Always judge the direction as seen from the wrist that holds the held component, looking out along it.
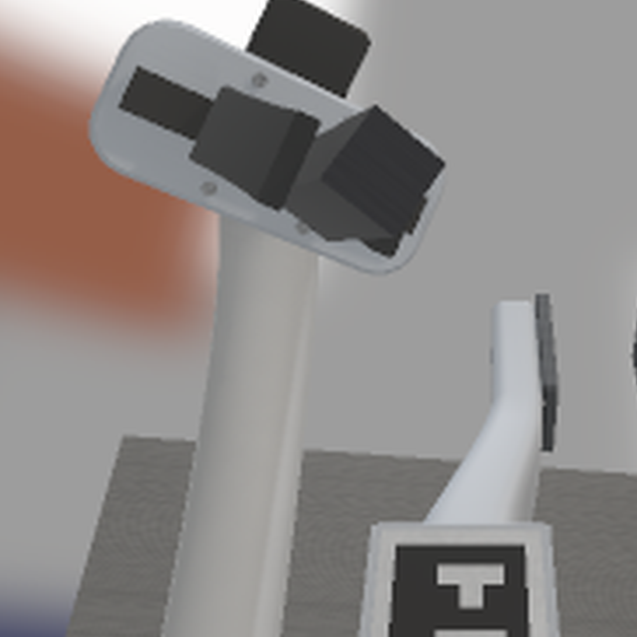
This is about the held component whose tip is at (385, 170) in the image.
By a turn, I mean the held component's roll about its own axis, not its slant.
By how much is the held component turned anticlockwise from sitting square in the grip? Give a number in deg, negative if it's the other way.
+14.4
